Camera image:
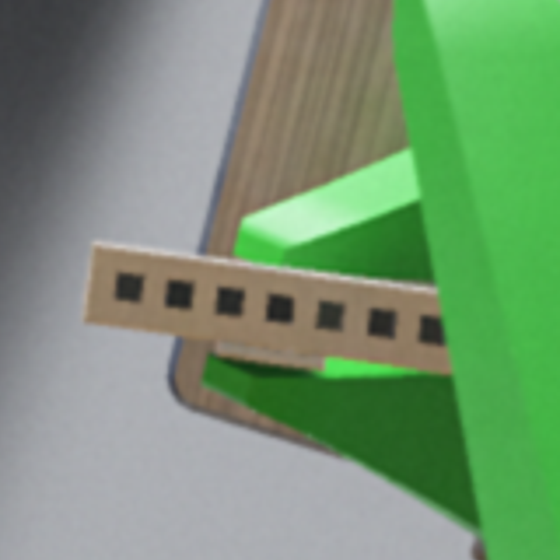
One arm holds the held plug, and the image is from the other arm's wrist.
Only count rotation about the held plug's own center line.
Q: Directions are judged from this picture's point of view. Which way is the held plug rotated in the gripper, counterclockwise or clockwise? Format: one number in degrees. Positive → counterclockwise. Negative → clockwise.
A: 7.3
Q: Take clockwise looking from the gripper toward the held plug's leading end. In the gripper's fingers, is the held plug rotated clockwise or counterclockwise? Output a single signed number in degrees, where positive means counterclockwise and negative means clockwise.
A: -7.3
